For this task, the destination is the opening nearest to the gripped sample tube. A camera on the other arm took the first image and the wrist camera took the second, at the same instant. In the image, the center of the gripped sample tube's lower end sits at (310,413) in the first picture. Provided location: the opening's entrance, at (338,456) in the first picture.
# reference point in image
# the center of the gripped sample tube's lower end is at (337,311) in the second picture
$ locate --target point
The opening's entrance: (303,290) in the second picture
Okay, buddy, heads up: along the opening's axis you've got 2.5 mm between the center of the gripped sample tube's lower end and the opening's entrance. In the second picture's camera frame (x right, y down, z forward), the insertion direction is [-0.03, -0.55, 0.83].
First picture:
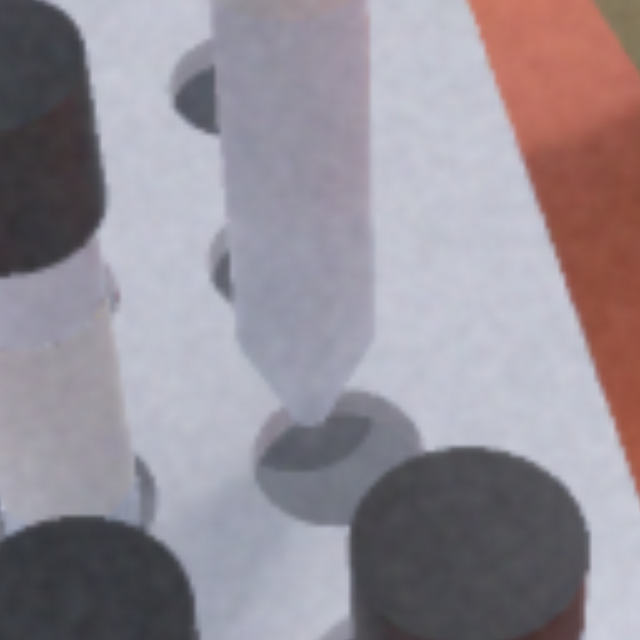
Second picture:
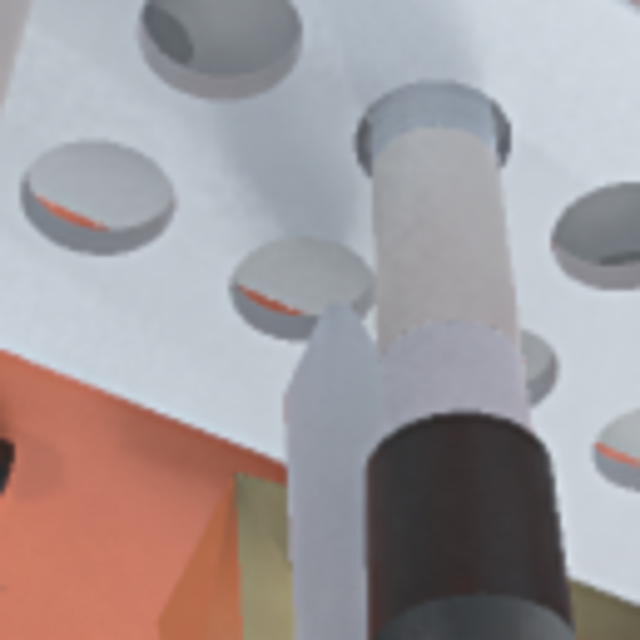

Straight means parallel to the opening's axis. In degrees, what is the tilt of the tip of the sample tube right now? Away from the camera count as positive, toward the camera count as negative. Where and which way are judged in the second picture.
-4°
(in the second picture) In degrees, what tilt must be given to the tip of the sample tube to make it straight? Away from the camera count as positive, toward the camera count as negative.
+4°
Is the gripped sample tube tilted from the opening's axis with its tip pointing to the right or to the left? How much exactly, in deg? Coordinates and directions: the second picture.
4 degrees left
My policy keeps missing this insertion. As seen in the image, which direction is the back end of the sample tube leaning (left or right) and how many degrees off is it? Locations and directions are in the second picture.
Right, 4 degrees
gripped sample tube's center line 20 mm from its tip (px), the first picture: (300,220)
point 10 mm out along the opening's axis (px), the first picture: (334,375)
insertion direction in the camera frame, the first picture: [0.03, 0.64, 0.77]
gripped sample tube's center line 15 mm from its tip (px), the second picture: (350,456)
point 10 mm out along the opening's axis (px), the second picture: (300,376)
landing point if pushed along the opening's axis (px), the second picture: (337,291)
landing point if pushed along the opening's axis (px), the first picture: (311,433)
